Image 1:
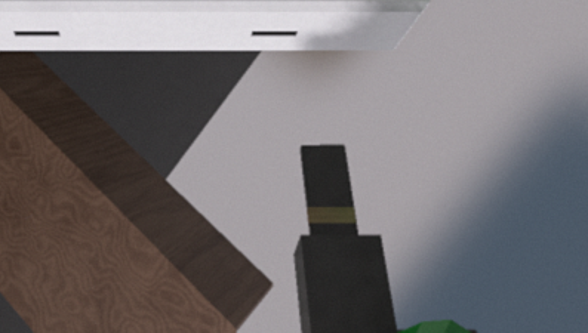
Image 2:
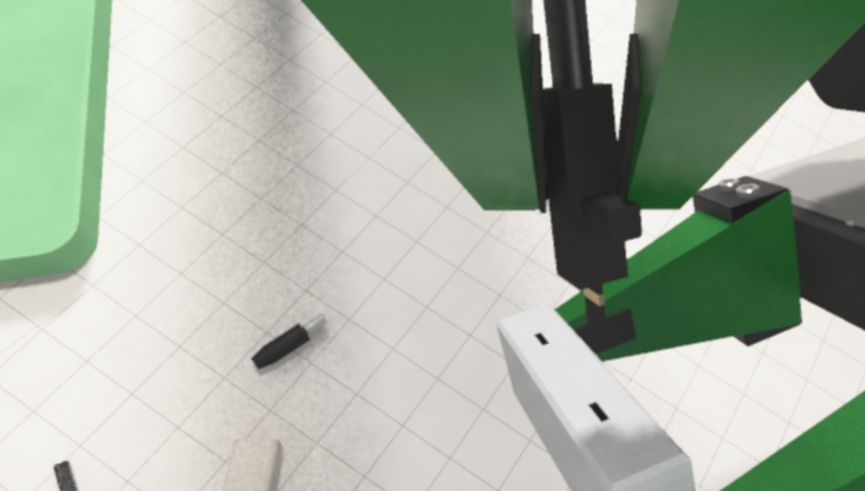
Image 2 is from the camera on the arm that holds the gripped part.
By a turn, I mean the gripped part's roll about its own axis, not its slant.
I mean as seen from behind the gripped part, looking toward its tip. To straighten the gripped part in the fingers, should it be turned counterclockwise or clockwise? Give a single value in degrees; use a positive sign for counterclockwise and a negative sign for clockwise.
-24.9
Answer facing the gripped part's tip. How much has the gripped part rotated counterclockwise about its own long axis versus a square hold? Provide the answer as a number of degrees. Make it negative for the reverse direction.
-24.9
